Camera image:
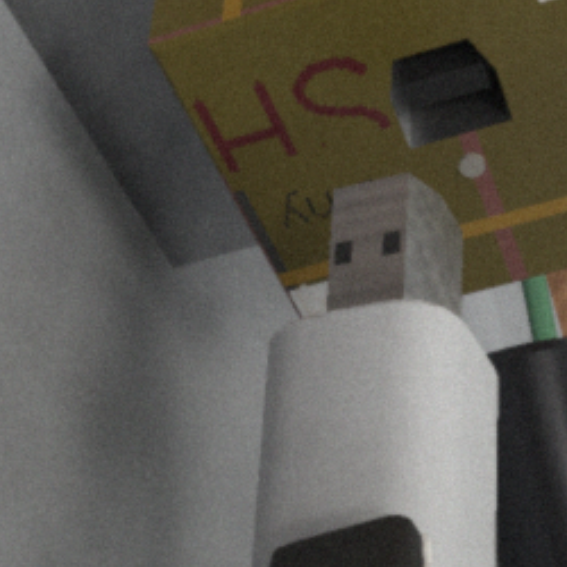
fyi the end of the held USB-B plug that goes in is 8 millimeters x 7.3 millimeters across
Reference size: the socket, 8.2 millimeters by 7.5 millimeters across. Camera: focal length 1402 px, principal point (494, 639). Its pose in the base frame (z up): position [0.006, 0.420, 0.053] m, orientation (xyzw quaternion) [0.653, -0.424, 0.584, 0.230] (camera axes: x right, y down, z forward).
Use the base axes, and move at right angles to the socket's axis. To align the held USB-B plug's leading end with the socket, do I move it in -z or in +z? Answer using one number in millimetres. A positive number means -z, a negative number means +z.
-4.4

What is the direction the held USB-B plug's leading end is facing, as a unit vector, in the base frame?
[0.97, 0.22, 0.12]

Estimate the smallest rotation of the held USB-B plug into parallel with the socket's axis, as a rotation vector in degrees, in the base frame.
[0, 7, -12]

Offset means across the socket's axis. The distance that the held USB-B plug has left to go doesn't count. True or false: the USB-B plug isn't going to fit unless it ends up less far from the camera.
True

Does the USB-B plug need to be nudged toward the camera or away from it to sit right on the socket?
Toward it

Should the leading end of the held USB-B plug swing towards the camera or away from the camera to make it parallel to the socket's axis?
away

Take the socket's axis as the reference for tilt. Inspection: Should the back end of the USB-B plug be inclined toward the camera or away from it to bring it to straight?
The back end should be inclined 13.9° toward the camera.

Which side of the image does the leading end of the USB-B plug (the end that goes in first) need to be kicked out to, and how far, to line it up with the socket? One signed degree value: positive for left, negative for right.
2.8°

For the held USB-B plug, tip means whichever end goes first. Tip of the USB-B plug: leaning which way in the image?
Right

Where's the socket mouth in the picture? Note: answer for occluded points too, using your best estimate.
(445, 93)

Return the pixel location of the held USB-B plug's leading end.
(392, 210)

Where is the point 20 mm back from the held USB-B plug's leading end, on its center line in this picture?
(380, 462)

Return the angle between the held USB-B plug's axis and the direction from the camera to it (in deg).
52.8 degrees

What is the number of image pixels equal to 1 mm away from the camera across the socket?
11.9

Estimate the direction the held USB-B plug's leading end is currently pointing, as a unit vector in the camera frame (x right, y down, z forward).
[0.01, -0.94, 0.35]

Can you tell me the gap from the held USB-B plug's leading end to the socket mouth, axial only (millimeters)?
11.2 mm

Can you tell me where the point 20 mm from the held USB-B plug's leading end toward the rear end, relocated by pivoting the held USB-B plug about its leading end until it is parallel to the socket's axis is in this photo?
(393, 418)

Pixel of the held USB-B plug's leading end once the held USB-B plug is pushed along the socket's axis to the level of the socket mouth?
(391, 112)
